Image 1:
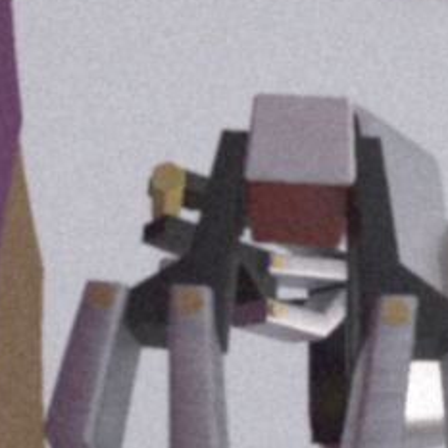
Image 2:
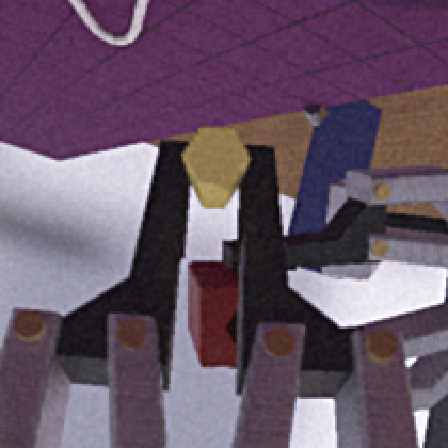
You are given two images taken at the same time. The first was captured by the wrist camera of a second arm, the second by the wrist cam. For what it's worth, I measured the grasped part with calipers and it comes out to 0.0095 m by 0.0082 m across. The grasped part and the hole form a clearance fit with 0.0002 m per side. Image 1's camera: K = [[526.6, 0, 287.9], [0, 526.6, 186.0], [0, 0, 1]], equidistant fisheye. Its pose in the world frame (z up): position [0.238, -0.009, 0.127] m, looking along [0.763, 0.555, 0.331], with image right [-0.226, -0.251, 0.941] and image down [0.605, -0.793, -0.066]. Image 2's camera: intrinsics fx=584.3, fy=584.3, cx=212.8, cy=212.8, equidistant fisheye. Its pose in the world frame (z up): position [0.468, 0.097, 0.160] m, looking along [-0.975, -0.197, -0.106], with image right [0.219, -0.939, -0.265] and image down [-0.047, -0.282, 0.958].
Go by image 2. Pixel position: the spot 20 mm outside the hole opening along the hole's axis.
(265, 360)
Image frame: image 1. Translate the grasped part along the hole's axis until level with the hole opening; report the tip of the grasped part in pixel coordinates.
(166, 171)
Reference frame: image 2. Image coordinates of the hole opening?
(245, 327)
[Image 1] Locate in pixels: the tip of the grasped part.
(168, 176)
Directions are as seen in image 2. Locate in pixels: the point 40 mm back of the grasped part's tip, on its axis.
(216, 164)
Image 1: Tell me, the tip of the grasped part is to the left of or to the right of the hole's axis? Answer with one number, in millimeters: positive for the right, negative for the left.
-30.4
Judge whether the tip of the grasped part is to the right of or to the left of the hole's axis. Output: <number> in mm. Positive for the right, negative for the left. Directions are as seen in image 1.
-30.4
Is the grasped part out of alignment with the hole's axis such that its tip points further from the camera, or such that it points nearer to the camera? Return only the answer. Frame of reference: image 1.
nearer
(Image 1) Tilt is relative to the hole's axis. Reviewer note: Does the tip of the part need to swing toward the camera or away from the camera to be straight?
The tip needs to swing 12° away from the camera.
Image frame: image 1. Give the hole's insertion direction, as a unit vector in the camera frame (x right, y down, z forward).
[0.01, -0.58, -0.82]
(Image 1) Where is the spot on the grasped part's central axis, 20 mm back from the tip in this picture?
(166, 207)
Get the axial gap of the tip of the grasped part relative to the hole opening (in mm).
2.2 mm
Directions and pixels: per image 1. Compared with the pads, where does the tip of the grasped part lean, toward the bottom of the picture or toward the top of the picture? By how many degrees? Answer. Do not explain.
0°
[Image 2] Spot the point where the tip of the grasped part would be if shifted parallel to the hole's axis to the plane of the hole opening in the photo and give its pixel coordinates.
(212, 189)
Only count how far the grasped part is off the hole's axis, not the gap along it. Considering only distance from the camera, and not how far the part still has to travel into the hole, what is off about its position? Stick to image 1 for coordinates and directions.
It is too far from the camera
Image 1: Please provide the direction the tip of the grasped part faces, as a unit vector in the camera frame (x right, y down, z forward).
[0.23, -0.42, -0.88]
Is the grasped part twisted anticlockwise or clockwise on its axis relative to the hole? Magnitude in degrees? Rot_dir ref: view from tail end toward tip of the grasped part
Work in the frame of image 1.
clockwise, 4°
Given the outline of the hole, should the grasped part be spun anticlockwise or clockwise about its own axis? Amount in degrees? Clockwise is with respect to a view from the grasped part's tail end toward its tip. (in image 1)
anticlockwise, 4°
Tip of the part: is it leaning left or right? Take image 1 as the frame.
Right.
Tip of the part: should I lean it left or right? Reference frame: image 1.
Left.
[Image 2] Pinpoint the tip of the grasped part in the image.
(214, 190)
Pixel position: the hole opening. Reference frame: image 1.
(297, 205)
